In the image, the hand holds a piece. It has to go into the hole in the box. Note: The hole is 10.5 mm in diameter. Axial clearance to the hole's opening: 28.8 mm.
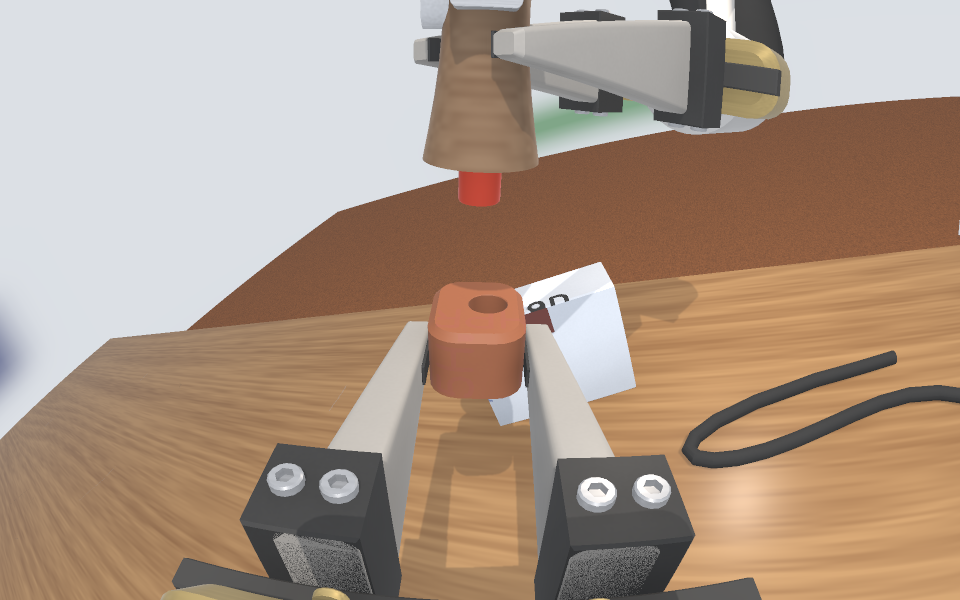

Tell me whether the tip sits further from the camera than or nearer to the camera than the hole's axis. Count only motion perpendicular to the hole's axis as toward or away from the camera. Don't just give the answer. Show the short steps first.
Tip at (478, 200), hole at (487, 303)
Gap along the axis ≈ 28.8 mm
Pushed straight in, it lands at (477, 305)
Its miss has a component of 1.9 px nearer to the camera
Scale that way ≈ 1.79 px/mm
Offset = 1.9 / 1.79 = 1.1 mm
Answer: nearer
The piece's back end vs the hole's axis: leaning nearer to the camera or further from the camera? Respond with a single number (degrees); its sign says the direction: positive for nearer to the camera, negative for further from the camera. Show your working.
If it were straight, the piece would be seen about 74° from end-on
It's seen about 72° from end-on
Its back end leans 74 - 72 = 2° nearer to the camera, so its tip points further from the camera
Answer: +2
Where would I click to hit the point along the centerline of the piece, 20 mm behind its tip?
(482, 118)
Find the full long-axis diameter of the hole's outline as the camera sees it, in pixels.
39
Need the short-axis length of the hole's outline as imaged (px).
18
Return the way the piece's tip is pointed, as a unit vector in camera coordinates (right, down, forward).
[-0.03, 0.87, 0.49]
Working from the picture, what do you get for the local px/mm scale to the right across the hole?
3.7
